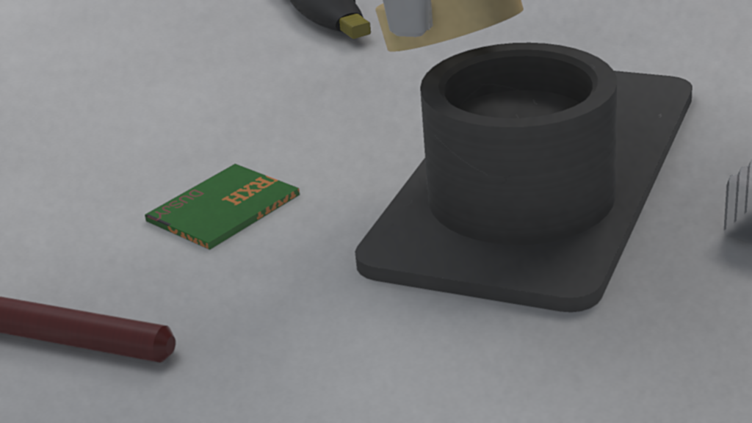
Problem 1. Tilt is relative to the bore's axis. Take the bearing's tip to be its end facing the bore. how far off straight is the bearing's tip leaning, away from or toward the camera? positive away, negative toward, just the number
-16°
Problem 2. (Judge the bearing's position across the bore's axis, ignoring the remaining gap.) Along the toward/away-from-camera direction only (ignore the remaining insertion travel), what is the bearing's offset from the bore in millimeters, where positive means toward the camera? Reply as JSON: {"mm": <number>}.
{"mm": -13.3}
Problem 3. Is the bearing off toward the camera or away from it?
away
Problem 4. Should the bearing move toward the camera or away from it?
toward
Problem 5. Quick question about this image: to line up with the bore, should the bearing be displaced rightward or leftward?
It should be displaced rightward.
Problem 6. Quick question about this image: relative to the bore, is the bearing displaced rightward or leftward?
It's displaced leftward.
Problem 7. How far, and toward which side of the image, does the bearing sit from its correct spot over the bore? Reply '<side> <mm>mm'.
left 14.2mm
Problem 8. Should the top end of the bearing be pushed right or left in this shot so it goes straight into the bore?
Right.
